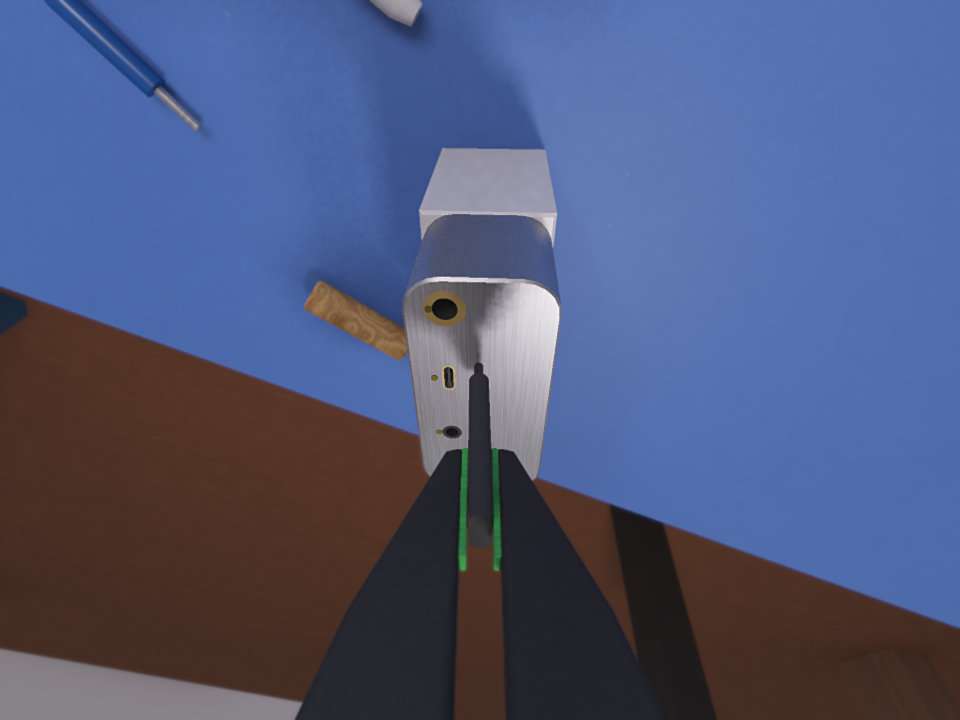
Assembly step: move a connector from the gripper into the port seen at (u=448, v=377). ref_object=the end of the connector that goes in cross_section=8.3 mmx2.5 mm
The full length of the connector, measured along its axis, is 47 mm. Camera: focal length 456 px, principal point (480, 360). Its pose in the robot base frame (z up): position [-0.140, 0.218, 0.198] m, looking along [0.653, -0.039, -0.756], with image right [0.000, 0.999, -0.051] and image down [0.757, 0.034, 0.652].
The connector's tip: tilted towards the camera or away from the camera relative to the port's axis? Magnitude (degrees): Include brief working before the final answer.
If it were straight, the connector would be seen about 43° from end-on
It's seen about 42° from end-on
Its tail end leans 43 - 42 = 1° towards the camera, so its tip points away from the camera
So: away, 1°
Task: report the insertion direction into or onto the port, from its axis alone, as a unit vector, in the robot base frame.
[0.00, 0.00, -1.00]
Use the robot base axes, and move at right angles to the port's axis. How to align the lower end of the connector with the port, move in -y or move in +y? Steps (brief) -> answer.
Move right ≈ -8.2 mm, along [0.11, 0.99, 0.00]
Move away from the camera ≈ 6.1 mm, along [0.99, -0.11, 0.00]
y: -8.2 × 0.99 + 6.1 × -0.11 = -8.8 mm
So: -y
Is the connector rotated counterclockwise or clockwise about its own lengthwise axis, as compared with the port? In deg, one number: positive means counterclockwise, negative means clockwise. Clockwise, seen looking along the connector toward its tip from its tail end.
0
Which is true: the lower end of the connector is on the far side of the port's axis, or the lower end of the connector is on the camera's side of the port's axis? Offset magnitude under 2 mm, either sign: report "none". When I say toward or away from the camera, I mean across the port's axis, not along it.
camera's side
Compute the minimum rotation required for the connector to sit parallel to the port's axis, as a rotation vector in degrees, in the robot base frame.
[4, 1, 0]
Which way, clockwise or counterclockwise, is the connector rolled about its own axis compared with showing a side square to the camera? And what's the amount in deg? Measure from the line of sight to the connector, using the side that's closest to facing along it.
0°
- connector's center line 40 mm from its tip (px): (480, 502)
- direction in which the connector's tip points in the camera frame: [-0.01, -0.64, 0.77]
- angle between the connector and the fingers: 1°
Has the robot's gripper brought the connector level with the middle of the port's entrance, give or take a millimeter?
no
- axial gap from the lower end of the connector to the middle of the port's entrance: 3.3 mm
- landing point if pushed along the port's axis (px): (479, 365)
